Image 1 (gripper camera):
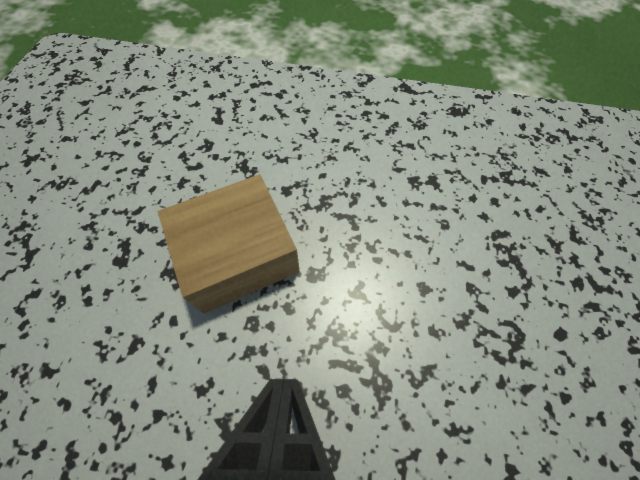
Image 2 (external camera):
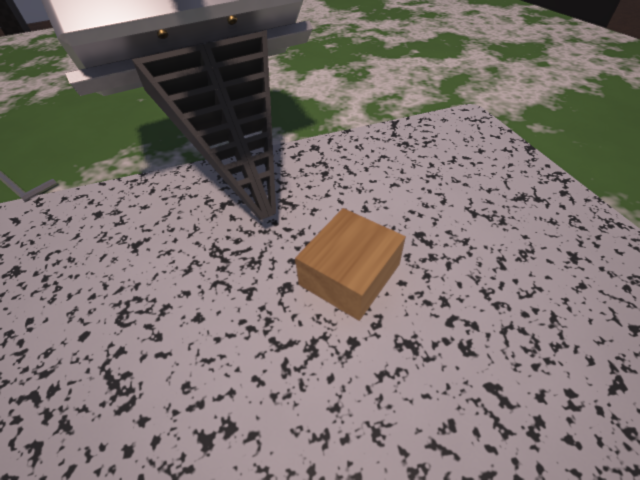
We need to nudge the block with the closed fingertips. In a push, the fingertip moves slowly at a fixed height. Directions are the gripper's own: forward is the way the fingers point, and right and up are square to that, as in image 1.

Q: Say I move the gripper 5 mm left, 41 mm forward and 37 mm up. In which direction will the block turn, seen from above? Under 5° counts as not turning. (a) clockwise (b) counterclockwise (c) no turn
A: b
